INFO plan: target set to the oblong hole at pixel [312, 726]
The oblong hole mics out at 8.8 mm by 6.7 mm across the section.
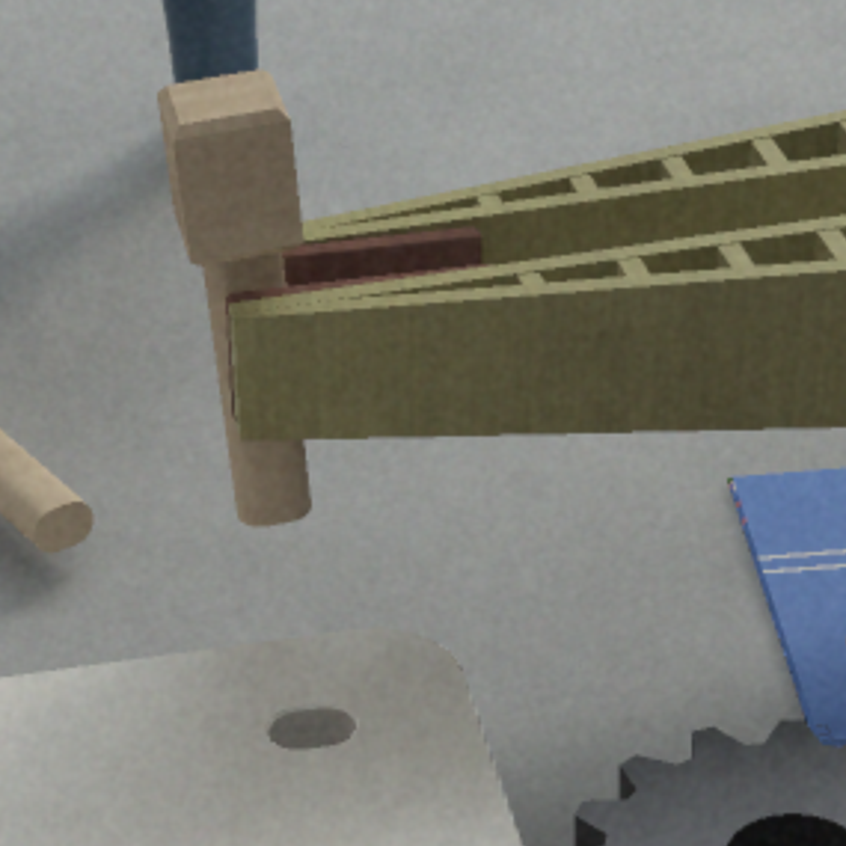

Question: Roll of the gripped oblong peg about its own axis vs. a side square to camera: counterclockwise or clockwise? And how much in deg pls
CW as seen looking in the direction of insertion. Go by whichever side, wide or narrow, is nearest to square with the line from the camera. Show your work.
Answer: Across its tip, its midline runs from (237, 516) to (311, 503)
Square to the camera, that would run from (237, 514) to (311, 505)
So it's rolled about 6° counterclockwise
Answer: 6° counterclockwise

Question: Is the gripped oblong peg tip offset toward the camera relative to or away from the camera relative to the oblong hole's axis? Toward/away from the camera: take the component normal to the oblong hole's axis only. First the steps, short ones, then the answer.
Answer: Tip at (274, 510), oblong hole at (312, 726)
Gap along the axis ≈ 6.6 mm
Pushed straight in, it lands at (278, 562)
Its miss has a component of 165.9 px away from the camera
Scale that way ≈ 5.43 px/mm
Offset = 165.9 / 5.43 = 30.6 mm
Answer: Away

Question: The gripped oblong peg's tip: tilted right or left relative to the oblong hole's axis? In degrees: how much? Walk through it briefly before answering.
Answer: Tip at (274, 510)
30 mm back along its center line: (241, 255)
If it were straight, that would be at (253, 254)
The difference has a component of 11.9 px left
At about 9.94 px/mm, that's 11.9 / 9.94 = 1.2 mm
Its upper end leans asin(1.2 / 30) = 2° that way, so its tip points right
Answer: 2° right
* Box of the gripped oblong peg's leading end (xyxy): [237, 493, 311, 527]
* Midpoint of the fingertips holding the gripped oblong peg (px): (224, 340)
